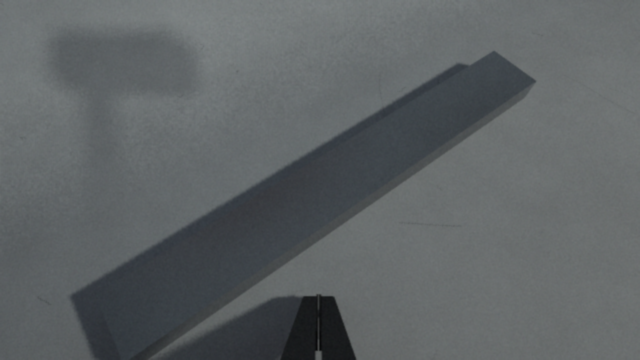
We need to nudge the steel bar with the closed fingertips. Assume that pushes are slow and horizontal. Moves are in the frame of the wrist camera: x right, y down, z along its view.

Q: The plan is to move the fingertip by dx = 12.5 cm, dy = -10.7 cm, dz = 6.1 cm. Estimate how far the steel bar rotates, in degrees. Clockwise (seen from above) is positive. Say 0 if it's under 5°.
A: 0

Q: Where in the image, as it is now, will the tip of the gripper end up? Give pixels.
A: (543, 74)

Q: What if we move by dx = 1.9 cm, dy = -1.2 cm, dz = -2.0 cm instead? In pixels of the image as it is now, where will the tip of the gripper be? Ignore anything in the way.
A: (375, 286)

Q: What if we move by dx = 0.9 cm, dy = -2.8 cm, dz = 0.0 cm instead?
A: (342, 232)
